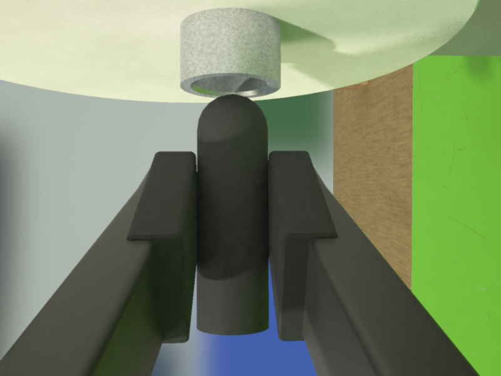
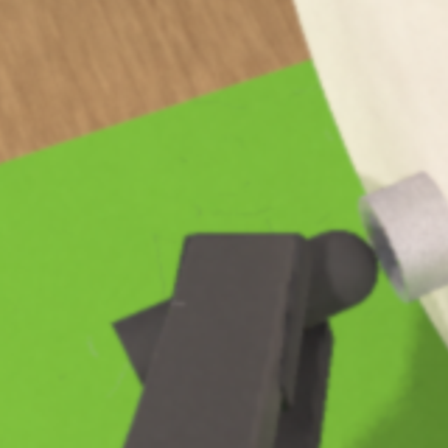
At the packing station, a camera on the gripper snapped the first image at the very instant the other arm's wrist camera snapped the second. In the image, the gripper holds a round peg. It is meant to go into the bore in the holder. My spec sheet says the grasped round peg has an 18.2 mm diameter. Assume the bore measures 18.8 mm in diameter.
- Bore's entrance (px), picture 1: x=230, y=87
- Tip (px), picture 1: x=232, y=95
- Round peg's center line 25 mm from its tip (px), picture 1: x=232, y=192
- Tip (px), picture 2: x=374, y=254
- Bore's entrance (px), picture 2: x=383, y=250
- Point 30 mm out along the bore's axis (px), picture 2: x=261, y=304
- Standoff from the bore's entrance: 2.1 mm
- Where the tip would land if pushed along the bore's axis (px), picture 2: x=382, y=250
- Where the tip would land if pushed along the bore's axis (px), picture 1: x=232, y=87
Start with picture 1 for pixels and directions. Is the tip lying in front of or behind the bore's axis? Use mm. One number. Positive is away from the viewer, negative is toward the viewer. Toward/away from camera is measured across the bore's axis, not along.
+0.6
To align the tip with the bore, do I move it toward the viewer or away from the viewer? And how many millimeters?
0.6 mm toward
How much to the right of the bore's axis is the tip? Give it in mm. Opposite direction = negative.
+0.5
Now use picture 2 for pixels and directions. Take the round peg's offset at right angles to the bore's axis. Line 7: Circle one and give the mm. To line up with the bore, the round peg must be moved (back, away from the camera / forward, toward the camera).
Forward, toward the camera, 0.8 mm
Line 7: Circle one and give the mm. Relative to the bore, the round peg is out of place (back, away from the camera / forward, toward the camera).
Back, away from the camera, 0.8 mm
